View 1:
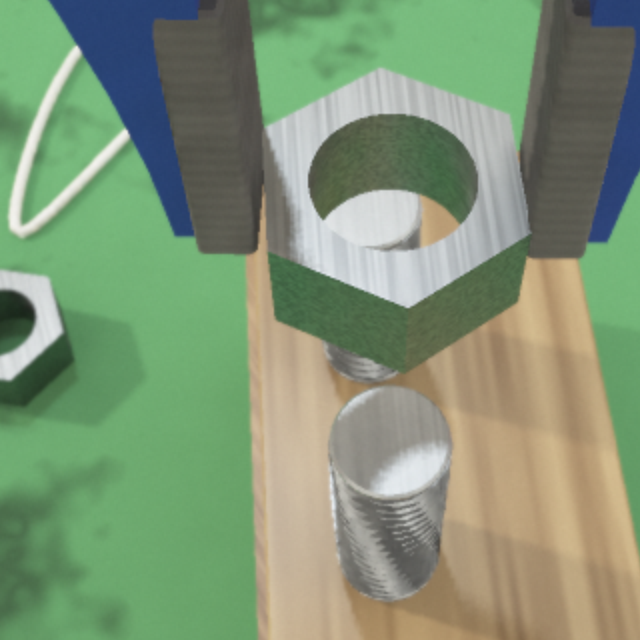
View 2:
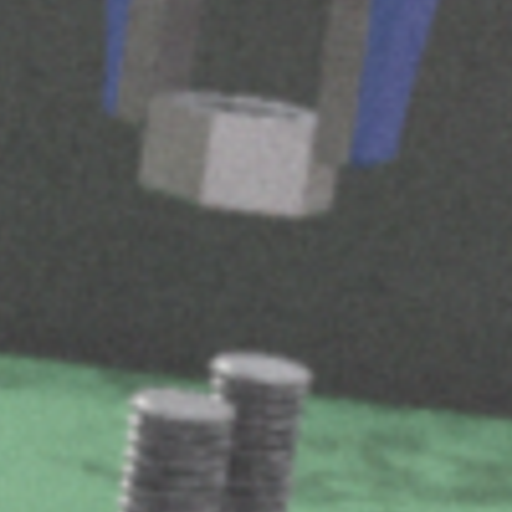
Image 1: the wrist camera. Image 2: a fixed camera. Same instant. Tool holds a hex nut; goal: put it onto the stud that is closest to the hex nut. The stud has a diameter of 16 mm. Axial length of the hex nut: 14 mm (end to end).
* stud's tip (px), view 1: (390, 439)
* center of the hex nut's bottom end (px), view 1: (390, 253)
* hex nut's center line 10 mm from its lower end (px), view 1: (392, 200)
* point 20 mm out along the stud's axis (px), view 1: (391, 366)
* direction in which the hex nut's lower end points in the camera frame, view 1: [-0.03, 0.57, 0.82]
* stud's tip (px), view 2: (183, 402)
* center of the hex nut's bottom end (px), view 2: (234, 196)
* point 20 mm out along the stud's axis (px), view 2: (202, 273)
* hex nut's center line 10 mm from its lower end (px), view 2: (244, 132)
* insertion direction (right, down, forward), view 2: [-0.12, 0.98, 0.14]
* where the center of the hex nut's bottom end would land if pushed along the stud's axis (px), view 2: (205, 394)
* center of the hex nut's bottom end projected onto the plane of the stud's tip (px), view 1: (389, 381)
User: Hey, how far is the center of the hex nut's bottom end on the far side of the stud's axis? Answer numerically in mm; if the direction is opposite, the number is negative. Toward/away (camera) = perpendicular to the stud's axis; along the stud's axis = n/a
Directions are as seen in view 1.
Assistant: 7.9
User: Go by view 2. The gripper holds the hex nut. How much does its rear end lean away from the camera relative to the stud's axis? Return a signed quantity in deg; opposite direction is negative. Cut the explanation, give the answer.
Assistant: 0
